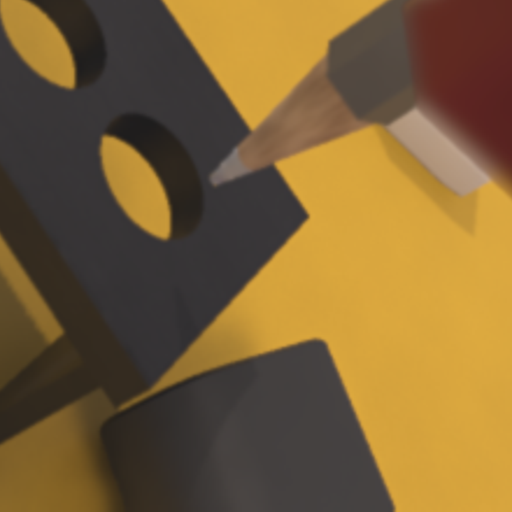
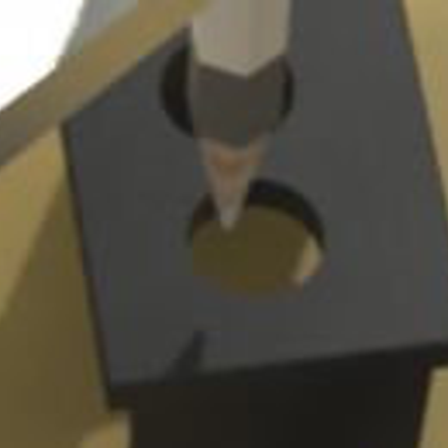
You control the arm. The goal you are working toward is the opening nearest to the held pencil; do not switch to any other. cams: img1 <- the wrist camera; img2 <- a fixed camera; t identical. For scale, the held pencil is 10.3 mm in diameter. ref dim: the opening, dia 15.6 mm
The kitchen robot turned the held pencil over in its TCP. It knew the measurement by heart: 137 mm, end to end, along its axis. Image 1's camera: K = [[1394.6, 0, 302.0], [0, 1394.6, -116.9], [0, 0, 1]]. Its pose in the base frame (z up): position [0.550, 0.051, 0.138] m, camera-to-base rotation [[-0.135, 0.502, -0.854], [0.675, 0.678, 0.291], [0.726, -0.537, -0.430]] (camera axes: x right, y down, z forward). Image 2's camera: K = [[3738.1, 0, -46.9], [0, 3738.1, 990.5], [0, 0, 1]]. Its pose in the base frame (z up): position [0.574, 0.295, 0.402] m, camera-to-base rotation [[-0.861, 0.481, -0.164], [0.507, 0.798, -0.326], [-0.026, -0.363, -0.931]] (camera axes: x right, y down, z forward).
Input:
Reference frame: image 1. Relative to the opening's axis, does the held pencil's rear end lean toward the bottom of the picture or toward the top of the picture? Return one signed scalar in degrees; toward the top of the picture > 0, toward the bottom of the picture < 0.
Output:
1

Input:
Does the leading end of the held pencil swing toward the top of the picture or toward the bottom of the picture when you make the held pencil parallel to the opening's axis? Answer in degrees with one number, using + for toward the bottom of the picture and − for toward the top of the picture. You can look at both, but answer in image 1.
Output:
-1

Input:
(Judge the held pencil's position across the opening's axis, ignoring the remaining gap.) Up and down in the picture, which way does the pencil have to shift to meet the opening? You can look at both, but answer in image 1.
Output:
Up

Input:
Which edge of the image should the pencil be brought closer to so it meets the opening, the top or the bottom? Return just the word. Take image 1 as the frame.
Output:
top

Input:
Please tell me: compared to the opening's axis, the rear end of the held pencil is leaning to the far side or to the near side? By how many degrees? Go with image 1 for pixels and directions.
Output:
1° to the near side

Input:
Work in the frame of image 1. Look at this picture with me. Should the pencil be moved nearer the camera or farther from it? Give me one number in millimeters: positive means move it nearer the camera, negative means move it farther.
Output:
-3.9 mm

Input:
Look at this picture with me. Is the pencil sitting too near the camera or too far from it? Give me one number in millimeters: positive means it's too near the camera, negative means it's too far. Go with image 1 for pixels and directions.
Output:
+3.9 mm

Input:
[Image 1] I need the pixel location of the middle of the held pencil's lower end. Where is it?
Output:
[213, 180]

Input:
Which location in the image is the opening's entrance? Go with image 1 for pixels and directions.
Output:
[154, 174]

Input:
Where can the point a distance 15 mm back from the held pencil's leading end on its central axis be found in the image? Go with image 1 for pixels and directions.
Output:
[314, 112]

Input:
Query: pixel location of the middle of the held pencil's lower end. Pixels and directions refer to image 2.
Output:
[227, 224]

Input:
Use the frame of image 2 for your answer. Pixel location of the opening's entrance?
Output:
[255, 237]

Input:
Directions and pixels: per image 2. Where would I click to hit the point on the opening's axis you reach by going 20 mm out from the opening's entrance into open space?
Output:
[264, 135]

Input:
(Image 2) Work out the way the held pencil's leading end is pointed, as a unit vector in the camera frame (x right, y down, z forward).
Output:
[0.04, 0.38, 0.92]

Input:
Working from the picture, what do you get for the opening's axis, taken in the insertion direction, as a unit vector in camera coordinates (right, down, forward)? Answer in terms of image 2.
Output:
[0.03, 0.36, 0.93]

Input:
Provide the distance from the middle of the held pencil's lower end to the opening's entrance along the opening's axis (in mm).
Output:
9.3

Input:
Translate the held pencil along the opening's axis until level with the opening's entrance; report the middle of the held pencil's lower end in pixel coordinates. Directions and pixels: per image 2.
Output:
[224, 270]

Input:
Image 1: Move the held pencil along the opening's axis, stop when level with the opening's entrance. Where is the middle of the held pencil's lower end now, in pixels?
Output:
[154, 217]

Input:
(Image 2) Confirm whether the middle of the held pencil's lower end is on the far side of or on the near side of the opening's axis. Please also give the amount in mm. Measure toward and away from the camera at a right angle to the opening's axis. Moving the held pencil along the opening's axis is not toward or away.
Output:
4.6 mm to the near side

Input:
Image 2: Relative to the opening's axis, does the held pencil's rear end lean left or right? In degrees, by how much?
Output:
1° left
